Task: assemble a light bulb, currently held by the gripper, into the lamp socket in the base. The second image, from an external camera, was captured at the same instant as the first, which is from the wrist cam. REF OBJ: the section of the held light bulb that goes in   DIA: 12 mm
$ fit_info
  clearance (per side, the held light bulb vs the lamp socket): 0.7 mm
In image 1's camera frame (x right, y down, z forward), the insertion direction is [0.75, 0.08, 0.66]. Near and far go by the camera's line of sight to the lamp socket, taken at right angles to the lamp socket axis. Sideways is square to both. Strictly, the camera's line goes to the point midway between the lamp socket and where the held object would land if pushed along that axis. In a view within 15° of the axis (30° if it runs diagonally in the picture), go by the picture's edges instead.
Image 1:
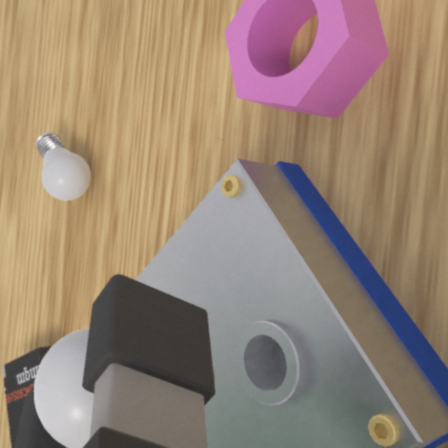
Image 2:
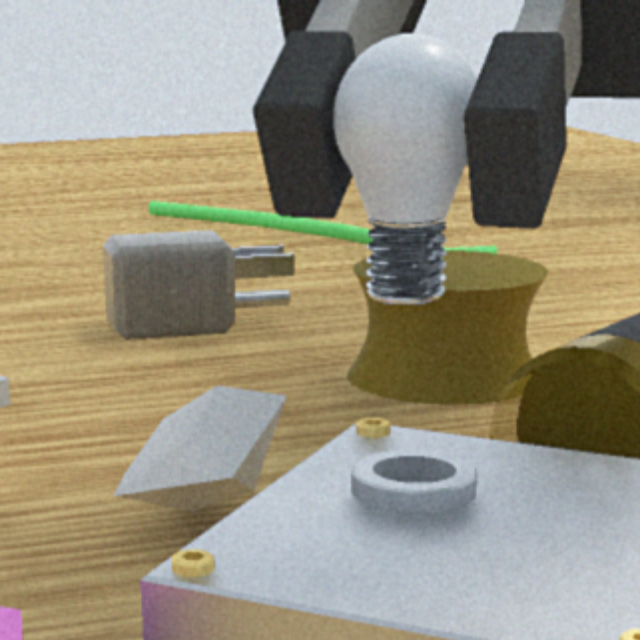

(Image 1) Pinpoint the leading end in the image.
x=197, y=376

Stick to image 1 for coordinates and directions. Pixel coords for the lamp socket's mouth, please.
x=264, y=362

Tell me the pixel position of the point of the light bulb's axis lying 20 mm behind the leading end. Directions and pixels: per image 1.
x=119, y=385

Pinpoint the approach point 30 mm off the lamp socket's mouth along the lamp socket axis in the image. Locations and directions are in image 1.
x=173, y=379

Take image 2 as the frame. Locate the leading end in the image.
x=406, y=294

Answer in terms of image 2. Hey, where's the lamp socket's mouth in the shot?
x=414, y=469

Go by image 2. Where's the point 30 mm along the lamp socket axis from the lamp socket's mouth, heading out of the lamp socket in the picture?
x=424, y=276

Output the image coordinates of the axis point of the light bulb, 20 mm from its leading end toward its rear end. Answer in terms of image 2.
x=408, y=156

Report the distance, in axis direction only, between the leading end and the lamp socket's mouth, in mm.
26.7

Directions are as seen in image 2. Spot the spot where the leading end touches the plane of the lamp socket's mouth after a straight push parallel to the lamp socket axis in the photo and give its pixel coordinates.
x=398, y=463

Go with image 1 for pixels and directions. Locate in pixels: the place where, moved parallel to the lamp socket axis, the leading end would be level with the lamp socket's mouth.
x=276, y=362

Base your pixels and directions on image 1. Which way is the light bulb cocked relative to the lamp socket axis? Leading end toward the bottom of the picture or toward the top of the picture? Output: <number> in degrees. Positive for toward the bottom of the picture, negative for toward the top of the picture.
3

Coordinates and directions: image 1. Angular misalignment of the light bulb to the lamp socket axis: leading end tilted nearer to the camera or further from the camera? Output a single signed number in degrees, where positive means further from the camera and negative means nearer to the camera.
-1

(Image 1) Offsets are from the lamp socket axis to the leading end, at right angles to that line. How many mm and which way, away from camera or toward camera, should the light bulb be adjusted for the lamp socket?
3.8 mm away from the camera.

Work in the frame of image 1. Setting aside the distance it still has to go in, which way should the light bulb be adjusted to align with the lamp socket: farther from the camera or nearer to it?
Farther
